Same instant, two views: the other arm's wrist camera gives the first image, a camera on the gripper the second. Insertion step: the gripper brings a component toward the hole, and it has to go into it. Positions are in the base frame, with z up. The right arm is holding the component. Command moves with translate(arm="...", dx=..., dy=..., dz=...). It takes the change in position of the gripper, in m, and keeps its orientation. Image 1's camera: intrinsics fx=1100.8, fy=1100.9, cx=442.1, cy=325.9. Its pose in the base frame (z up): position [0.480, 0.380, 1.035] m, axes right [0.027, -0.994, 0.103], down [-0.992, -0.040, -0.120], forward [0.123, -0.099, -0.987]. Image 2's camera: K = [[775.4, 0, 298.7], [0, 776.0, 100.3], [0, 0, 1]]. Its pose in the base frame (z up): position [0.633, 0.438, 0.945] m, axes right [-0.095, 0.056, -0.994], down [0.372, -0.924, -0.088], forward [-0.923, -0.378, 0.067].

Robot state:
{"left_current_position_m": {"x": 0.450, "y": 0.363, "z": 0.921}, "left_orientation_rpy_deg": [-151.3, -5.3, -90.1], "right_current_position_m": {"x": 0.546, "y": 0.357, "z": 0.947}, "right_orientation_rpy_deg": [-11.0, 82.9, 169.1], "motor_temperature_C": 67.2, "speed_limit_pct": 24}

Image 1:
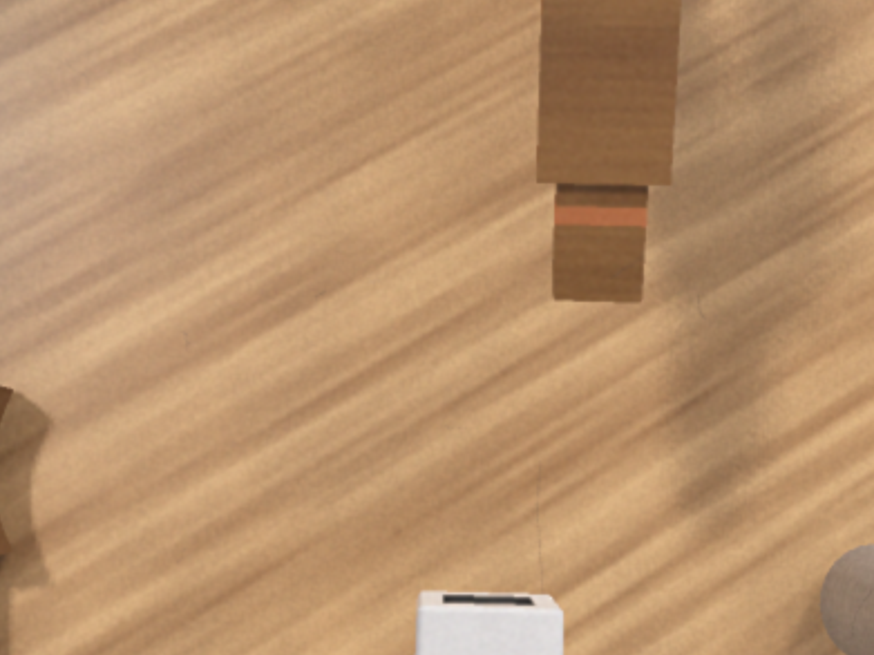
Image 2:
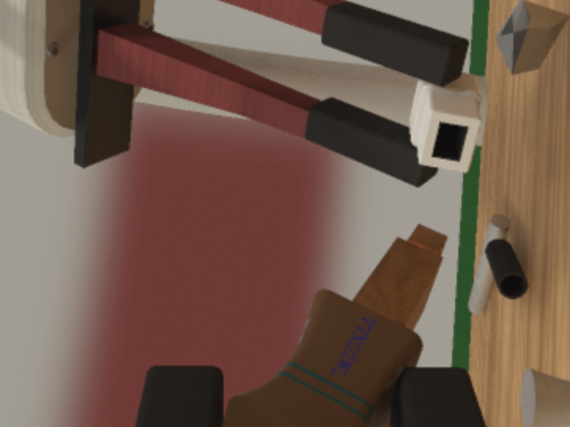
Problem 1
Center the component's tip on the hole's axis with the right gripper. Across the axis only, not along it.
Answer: translate(arm="right", dx=0.000, dy=0.010, dz=-0.005)
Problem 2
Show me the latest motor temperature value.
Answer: 67.2 C
